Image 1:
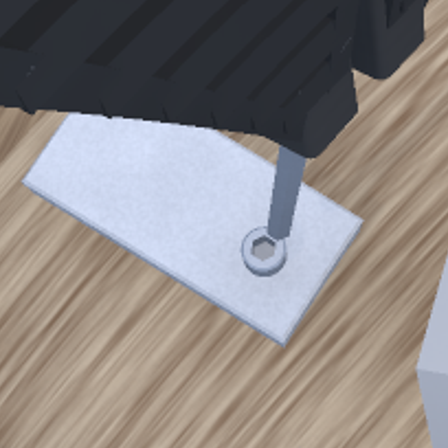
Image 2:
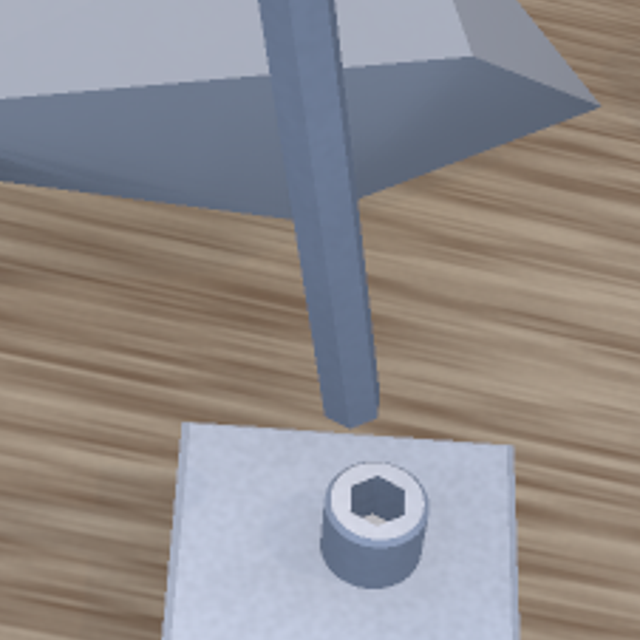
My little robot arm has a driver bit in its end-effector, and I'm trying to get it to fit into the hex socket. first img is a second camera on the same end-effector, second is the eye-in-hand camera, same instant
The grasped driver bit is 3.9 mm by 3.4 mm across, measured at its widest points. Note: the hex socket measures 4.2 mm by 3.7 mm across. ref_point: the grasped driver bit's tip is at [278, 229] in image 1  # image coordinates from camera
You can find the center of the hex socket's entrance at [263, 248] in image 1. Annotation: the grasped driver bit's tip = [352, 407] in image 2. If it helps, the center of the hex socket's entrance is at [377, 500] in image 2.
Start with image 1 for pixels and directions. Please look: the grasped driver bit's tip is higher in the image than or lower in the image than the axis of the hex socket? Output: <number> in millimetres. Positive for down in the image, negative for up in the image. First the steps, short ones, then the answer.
Bottom at [278, 229], hex socket at [263, 248]
Gap along the axis ≈ 8.1 mm
Pushed straight in, it lands at [279, 241]
Its miss has a component of 7.0 px up in the image
Scale that way ≈ 6.2 px/mm
Offset = 7.0 / 6.2 = 1.1 mm
=> -1.1
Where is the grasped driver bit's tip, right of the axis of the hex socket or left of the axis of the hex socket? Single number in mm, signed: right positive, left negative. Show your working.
Bottom at [278, 229], hex socket at [263, 248]
Gap along the axis ≈ 8.1 mm
Pushed straight in, it lands at [279, 241]
Its miss has a component of 16.0 px right
Scale that way ≈ 6.35 px/mm
Offset = 16.0 / 6.35 = 2.5 mm
=> +2.5
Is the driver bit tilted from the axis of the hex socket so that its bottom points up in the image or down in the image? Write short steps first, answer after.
Bottom at [278, 229]
20 mm back along its center line: [288, 174]
If it were straight, that would be at [274, 193]
The difference has a component of 19.5 px up in the image
At about 7.57 px/mm, that's 19.5 / 7.57 = 2.6 mm
Its rear end leans asin(2.6 / 20) = 7° that way, so its bottom points down in the image
=> down
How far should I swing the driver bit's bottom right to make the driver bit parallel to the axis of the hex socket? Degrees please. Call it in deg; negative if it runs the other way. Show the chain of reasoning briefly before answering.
Bottom at [278, 229]
20 mm back along its center line: [288, 174]
If it were straight, that would be at [274, 193]
The difference has a component of 13.0 px right
At about 7.96 px/mm, that's 13.0 / 7.96 = 1.6 mm
Its rear end leans asin(1.6 / 20) = 5° that way, so its bottom points left
=> +5
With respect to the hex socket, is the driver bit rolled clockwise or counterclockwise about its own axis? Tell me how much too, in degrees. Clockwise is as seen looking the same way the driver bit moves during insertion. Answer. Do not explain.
clockwise, 4°
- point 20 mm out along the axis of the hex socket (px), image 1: [257, 217]
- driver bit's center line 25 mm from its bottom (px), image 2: [312, 114]
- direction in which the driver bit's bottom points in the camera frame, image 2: [-0.03, 0.52, 0.85]
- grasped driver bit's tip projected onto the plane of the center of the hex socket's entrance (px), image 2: [344, 480]
